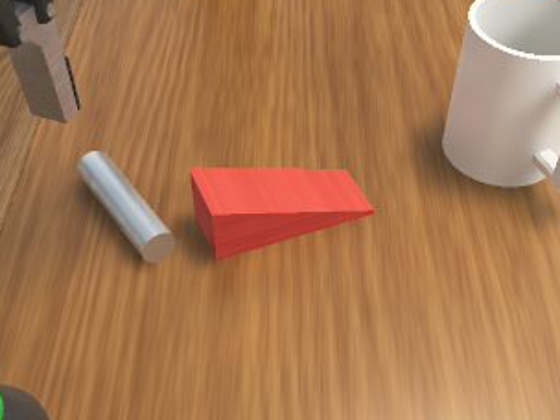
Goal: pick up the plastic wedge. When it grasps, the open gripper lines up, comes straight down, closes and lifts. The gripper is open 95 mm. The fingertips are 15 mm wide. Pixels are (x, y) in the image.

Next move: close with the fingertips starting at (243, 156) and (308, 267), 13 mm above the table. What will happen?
It's held firmly, and lifts cleanly.
